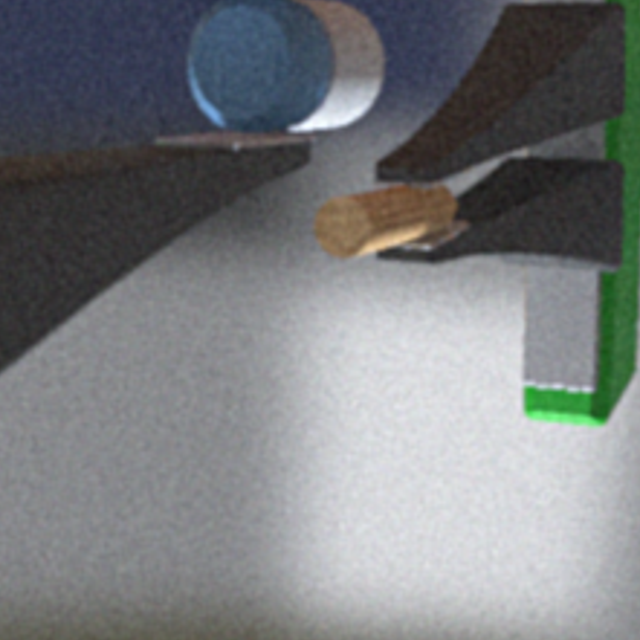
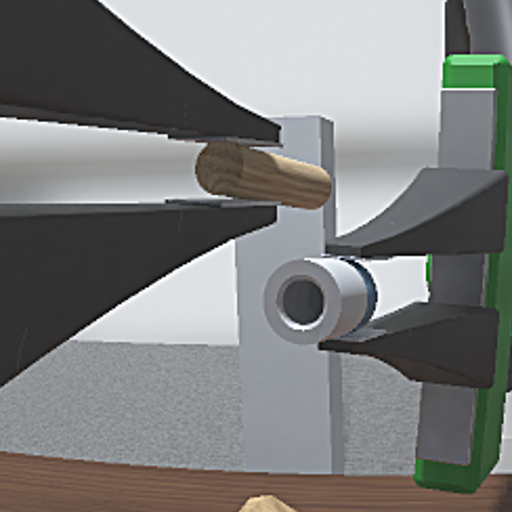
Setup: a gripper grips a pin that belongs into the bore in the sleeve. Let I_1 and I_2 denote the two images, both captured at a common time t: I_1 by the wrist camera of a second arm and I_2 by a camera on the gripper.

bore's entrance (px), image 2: (301, 302)

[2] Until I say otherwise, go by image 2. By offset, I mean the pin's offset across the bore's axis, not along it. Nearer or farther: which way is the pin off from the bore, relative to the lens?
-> Nearer

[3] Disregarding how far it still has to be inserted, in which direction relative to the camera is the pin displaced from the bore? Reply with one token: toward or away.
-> toward
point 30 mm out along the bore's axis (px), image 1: (404, 64)

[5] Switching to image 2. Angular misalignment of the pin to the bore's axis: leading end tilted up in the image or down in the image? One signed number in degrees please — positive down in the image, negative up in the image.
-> +1.3
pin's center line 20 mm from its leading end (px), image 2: (266, 178)
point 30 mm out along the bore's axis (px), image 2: (228, 313)
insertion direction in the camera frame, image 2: [0.40, 0.10, 0.91]
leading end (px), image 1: (341, 227)
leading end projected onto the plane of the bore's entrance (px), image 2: (316, 188)
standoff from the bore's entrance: 2.6 mm

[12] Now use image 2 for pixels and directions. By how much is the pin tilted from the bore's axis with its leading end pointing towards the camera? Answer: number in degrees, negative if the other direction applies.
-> -0.2
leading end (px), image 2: (311, 187)

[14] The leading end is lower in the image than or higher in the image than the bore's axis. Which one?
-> higher

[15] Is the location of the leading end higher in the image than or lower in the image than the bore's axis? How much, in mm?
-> 23.1 mm higher
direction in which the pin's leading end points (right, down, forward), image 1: [-0.42, -0.05, -0.91]
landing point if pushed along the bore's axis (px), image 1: (334, 230)
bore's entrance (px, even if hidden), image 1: (326, 63)
